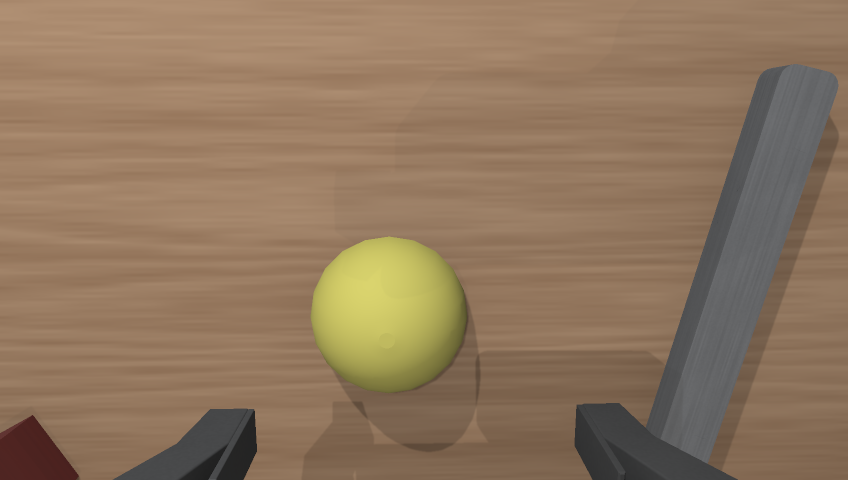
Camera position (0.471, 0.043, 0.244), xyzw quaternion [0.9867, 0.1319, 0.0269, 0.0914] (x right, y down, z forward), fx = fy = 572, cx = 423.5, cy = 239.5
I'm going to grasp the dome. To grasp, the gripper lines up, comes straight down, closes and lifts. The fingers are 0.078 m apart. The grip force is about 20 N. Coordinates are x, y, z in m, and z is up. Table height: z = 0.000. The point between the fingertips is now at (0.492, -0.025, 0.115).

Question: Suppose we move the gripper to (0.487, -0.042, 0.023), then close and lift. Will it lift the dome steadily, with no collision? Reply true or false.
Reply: false

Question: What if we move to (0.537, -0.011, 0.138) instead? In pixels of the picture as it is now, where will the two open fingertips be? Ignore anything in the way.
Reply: (457, 478) and (829, 471)

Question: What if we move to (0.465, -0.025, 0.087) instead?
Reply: (187, 357) and (458, 354)

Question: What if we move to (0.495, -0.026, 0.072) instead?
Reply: (300, 364) and (544, 361)
